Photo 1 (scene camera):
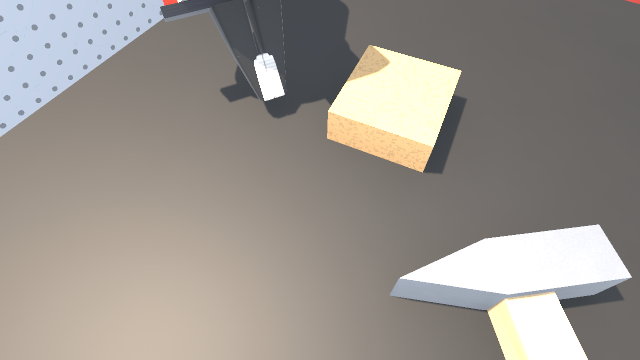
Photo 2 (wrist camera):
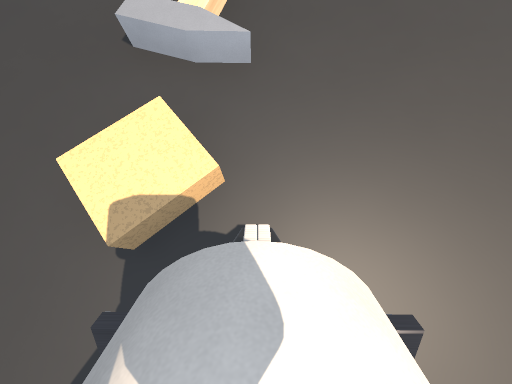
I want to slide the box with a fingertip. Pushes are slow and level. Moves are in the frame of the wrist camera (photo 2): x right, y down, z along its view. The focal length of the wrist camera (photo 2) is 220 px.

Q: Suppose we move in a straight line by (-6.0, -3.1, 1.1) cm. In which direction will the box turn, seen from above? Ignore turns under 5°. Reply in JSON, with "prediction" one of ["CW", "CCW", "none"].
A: {"prediction": "none"}

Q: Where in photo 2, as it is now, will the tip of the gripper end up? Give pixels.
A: (157, 178)

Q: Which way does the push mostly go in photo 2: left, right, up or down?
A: left

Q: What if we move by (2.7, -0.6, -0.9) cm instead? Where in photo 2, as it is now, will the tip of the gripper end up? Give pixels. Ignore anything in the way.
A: (310, 225)

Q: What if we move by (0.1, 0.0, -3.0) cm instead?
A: (259, 247)

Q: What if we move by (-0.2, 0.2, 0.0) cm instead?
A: (254, 237)

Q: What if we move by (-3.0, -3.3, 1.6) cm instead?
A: (209, 176)
